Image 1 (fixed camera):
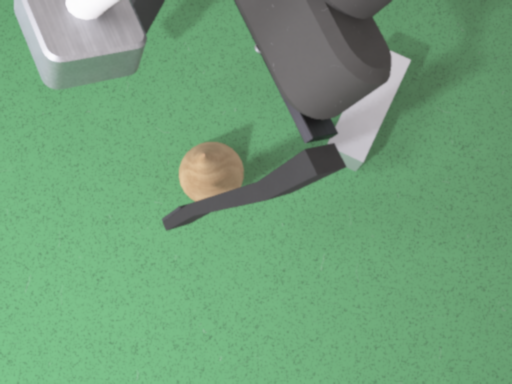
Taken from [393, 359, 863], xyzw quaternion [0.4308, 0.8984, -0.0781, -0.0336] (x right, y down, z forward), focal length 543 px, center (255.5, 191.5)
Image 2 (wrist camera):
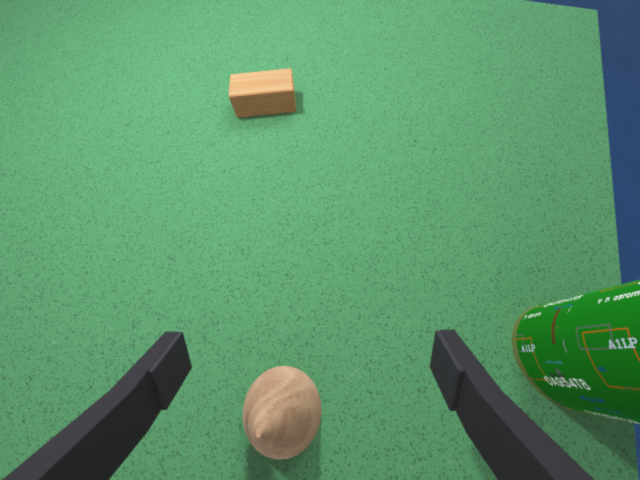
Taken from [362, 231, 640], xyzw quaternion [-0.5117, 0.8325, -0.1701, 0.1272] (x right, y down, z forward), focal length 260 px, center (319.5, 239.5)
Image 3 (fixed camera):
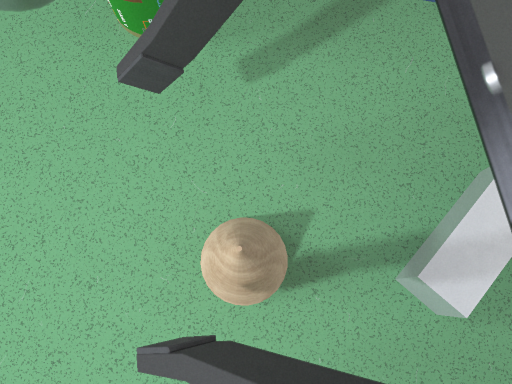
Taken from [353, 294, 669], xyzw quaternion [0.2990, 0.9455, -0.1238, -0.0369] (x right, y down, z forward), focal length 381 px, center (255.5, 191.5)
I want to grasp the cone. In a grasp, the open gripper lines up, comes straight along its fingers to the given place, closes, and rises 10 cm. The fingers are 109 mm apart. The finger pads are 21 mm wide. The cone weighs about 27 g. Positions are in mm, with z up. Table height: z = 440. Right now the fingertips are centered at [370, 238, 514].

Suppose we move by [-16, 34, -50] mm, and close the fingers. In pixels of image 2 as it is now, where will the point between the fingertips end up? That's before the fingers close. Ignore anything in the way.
[273, 407]

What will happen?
It's held firmly, and lifts cleanly.
